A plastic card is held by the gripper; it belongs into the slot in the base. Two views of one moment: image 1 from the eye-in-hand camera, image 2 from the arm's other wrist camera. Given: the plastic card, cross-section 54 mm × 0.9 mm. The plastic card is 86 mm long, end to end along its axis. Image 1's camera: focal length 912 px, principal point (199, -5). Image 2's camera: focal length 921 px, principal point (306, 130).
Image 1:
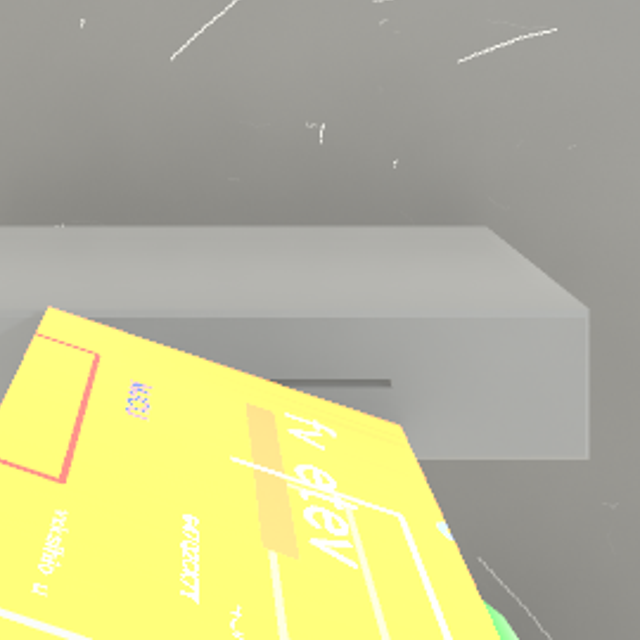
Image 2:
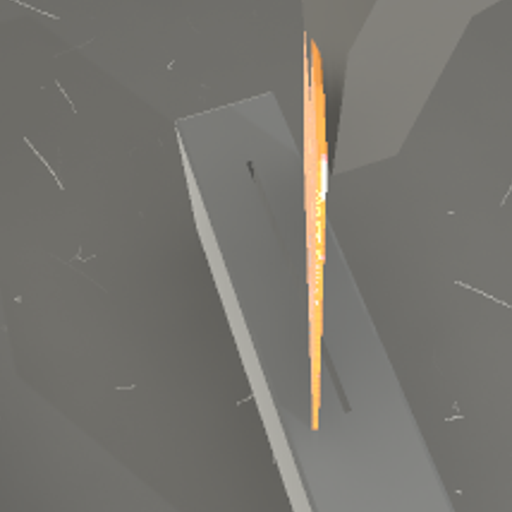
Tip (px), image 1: (223, 368)
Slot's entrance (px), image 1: (206, 383)
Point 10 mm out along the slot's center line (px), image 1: (206, 414)
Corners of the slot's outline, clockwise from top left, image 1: (26, 378), (385, 378), (385, 387), (26, 387)
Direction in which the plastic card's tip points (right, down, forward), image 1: [0.00, 0.00, 1.00]
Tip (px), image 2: (310, 284)
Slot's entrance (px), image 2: (294, 276)
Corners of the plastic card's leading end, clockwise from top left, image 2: (304, 167), (308, 167), (317, 421), (312, 421)
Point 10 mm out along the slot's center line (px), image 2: (294, 252)
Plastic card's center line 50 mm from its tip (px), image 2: (311, 135)
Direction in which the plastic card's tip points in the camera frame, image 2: [0.00, 0.56, 0.83]
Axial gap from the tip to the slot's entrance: 0.0002 m
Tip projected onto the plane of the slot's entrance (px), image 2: (310, 284)
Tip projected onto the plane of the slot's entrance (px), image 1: (223, 368)
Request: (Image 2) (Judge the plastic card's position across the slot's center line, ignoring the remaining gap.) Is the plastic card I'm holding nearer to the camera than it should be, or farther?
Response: It's nearer than it should be.
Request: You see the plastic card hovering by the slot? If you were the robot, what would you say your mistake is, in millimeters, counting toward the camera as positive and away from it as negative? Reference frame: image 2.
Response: +1.7 mm
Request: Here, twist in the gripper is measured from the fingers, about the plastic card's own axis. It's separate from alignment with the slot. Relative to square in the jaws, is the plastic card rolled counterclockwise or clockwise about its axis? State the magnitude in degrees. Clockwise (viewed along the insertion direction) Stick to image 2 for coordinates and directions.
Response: Clockwise, 18.7°
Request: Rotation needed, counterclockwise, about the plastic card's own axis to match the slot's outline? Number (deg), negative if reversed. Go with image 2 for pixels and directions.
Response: +18.7
